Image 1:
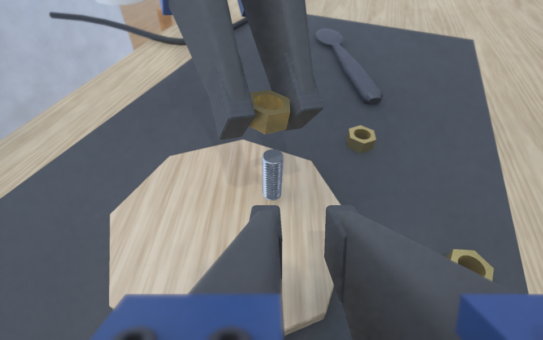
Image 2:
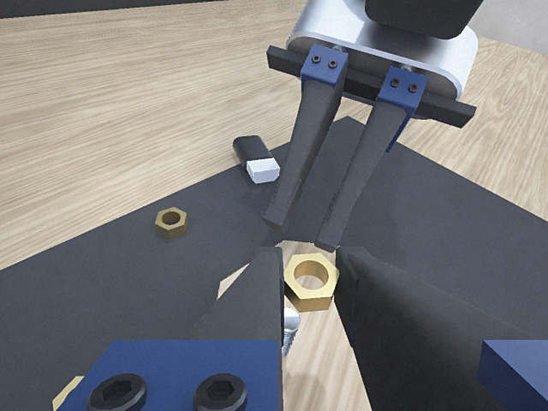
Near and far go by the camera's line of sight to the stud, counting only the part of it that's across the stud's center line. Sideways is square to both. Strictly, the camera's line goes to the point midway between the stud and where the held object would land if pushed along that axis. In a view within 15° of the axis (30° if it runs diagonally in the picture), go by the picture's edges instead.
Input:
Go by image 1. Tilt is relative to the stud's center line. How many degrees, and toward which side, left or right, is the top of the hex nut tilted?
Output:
7 degrees, right

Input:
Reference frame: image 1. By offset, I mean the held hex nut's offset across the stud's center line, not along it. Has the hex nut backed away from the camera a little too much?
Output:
No

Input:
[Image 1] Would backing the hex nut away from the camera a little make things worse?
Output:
No

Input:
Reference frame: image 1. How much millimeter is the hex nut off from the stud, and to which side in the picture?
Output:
3 mm to the left
